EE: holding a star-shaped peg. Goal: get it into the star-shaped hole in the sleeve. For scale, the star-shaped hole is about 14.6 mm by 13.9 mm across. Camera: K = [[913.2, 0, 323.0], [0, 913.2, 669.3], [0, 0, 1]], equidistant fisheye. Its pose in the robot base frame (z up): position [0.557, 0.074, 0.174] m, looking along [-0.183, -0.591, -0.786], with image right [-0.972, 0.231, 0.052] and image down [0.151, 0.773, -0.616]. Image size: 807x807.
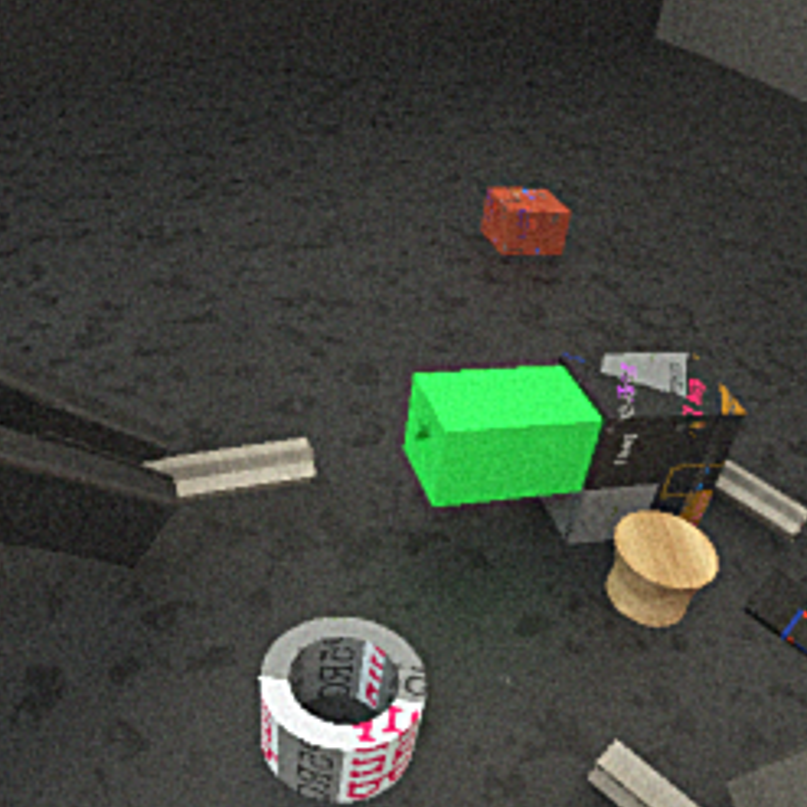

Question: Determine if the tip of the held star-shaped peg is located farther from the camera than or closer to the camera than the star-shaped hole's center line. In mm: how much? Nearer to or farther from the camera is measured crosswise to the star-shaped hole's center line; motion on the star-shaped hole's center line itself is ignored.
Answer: Hard to tell from this view: probably between 2.0 mm closer and 10.0 mm farther. I'd look again from closer, or from another side.

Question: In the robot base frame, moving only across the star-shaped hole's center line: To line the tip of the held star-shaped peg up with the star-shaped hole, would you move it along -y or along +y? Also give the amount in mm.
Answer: 0.0 mm

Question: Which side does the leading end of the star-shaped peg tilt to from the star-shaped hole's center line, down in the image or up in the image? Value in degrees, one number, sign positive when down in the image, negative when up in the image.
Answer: -1

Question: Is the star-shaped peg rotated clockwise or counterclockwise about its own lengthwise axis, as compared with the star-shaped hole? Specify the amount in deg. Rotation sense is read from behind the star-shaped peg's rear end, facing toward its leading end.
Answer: Can't tell exactly from this view: probably between 20° clockwise and 14° counterclockwise. A closer look or another angle would help.

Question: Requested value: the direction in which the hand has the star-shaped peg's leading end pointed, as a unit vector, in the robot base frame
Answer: [-1.00, -0.02, 0.02]

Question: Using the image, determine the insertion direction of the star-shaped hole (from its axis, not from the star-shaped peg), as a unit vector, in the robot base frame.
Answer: [-1.00, -0.01, 0.00]

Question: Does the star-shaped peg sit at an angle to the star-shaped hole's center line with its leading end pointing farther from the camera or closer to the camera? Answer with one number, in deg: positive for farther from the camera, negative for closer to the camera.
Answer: 0

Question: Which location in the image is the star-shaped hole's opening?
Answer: (423, 440)

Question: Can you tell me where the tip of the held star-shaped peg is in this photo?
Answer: (310, 460)

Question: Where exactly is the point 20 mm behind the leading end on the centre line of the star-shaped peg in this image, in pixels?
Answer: (232, 471)

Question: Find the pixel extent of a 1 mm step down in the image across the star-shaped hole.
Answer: 3.8

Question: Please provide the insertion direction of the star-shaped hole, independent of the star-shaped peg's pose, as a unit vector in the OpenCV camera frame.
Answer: [0.97, -0.16, 0.19]

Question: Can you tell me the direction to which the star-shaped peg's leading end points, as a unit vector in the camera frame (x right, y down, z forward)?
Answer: [0.97, -0.18, 0.18]

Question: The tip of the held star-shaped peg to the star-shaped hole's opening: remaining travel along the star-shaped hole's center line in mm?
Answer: 30.0 mm

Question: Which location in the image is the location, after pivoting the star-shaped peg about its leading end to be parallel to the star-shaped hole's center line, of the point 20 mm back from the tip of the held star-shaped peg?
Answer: (232, 470)

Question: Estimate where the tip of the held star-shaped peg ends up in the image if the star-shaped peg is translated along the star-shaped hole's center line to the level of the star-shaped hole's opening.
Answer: (422, 448)
